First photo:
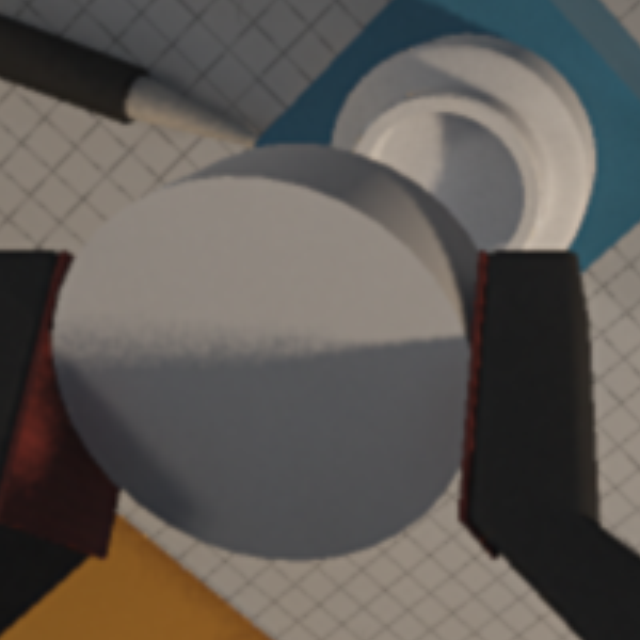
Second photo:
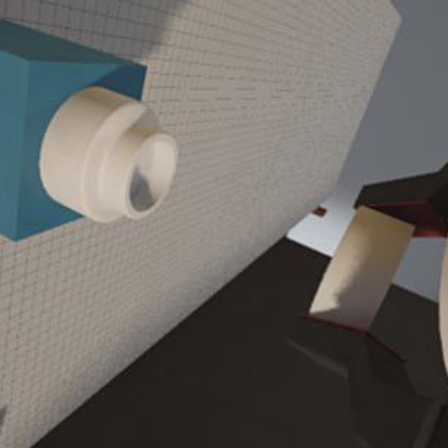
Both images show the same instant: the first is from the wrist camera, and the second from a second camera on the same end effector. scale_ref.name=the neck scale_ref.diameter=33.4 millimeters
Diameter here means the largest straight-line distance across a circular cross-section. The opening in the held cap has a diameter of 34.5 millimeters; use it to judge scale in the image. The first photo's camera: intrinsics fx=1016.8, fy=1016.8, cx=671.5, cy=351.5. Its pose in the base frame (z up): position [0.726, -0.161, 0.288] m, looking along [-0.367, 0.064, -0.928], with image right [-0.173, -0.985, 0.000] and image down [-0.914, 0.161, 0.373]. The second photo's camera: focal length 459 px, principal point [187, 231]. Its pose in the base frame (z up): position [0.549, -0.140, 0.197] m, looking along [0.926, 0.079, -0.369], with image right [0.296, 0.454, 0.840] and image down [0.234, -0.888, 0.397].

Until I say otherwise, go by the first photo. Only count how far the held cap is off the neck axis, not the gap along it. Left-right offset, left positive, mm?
-1 mm
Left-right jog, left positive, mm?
1 mm
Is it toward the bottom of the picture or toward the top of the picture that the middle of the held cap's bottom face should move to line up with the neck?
down
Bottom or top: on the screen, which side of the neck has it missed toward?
top
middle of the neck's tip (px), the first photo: [444, 192]
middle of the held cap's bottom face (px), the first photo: [321, 324]
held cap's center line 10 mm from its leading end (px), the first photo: [288, 360]
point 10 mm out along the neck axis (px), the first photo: [431, 207]
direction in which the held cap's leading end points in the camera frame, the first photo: [0.00, -0.37, 0.93]
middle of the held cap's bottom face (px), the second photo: [335, 263]
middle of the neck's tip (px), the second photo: [152, 177]
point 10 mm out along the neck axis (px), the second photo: [176, 187]
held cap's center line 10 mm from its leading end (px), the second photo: [367, 277]
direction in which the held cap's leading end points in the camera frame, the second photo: [-0.84, -0.40, 0.37]
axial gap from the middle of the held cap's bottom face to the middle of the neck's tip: 69 mm
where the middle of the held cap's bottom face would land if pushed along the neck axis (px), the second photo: [152, 182]
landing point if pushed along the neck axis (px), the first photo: [452, 182]
